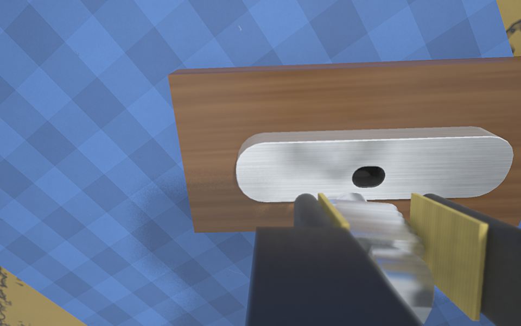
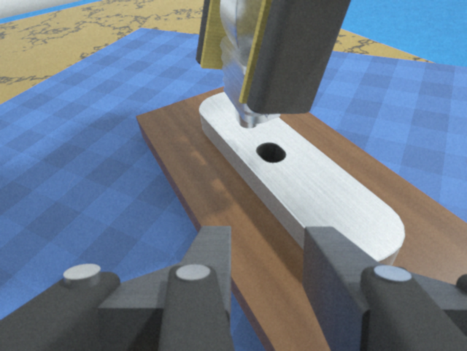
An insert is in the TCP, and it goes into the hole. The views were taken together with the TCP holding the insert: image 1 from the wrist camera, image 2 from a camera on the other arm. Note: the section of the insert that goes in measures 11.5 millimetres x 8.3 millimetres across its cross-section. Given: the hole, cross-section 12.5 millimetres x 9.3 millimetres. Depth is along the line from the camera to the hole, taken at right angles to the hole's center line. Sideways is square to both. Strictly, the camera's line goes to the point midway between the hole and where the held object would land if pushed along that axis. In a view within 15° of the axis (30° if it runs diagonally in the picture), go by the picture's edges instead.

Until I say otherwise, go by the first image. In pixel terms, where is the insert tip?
(349, 201)

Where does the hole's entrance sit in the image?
(368, 177)

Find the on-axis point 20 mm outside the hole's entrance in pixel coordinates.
(386, 205)

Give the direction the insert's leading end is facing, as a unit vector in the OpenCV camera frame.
[-0.03, -0.42, 0.91]

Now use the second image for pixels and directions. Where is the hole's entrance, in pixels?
(270, 152)

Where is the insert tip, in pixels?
(247, 120)

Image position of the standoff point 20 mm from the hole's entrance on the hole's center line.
(270, 108)

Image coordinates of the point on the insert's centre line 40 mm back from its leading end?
(245, 10)

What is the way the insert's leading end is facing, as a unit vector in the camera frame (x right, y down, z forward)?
[0.05, 0.70, 0.71]

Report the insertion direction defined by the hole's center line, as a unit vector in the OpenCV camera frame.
[0.08, 0.72, 0.69]

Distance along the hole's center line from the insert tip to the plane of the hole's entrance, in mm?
11 mm

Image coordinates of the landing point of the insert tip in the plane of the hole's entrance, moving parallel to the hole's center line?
(248, 142)

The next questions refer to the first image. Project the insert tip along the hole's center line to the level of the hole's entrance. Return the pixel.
(342, 186)

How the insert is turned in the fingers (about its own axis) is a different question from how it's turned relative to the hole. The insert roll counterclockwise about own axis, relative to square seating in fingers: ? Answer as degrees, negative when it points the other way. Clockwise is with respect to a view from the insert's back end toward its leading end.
-7

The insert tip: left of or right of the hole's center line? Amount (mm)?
Left, 11 mm

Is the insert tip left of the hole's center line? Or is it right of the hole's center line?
Left

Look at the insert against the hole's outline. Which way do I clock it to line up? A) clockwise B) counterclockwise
B

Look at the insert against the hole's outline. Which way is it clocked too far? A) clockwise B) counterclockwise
A

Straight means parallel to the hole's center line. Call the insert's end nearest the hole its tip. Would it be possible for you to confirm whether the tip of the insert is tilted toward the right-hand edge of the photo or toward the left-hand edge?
It is tilted toward the left-hand edge.

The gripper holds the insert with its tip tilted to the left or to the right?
The tip is tilted to the left.
